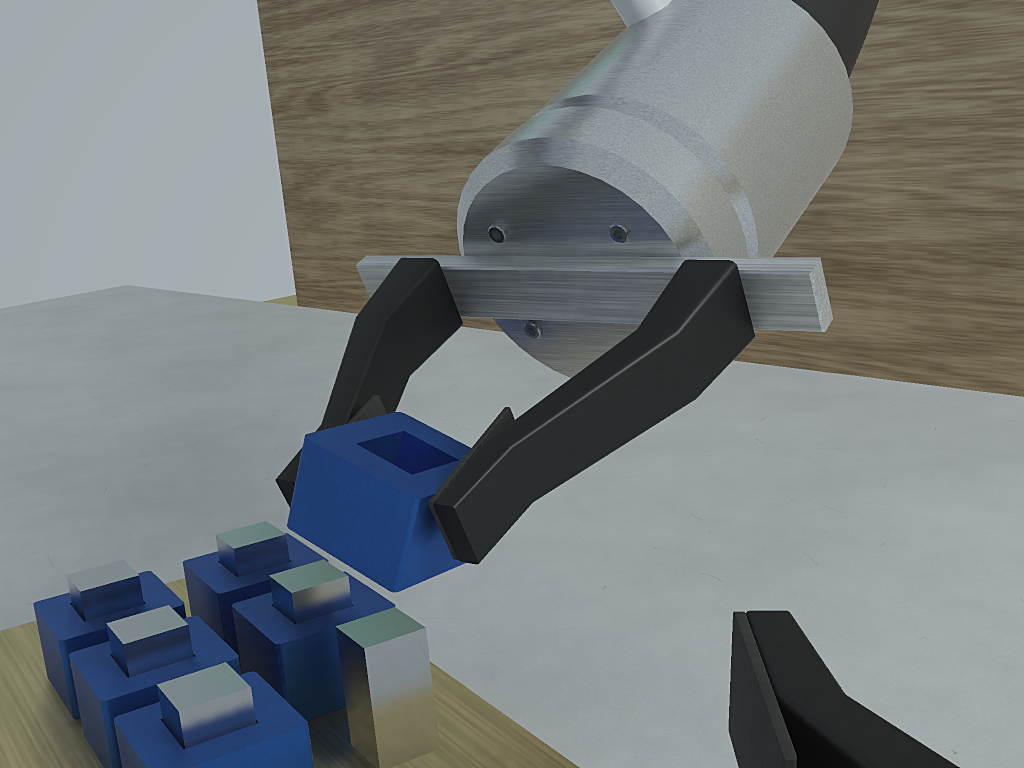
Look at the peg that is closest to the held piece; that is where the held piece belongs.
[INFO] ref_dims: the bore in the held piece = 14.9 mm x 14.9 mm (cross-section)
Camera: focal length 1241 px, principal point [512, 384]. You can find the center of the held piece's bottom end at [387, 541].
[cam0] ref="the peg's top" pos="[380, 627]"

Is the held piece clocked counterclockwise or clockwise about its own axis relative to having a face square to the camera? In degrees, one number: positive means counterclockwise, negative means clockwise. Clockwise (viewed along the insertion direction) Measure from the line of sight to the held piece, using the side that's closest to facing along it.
-35
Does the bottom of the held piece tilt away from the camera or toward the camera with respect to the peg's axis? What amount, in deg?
Away, 9°
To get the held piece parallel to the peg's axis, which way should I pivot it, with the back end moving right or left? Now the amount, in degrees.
Left, 18°
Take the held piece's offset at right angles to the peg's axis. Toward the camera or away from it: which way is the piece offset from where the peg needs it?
Toward
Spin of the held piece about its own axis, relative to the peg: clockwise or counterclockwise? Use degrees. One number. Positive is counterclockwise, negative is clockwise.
22
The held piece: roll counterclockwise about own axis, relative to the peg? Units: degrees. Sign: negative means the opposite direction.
22
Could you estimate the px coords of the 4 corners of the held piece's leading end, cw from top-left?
[283, 526], [381, 494], [487, 555], [394, 595]
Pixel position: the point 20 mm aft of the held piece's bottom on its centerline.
[407, 452]
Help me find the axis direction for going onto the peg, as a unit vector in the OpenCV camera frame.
[0.09, 0.97, 0.23]
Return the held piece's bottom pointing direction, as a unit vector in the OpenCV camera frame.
[-0.24, 0.92, 0.32]
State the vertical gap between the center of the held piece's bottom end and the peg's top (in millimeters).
19.2 mm
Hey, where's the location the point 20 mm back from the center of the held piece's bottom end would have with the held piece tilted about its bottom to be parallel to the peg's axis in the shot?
[375, 447]
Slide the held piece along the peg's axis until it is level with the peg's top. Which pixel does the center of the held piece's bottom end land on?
[397, 628]
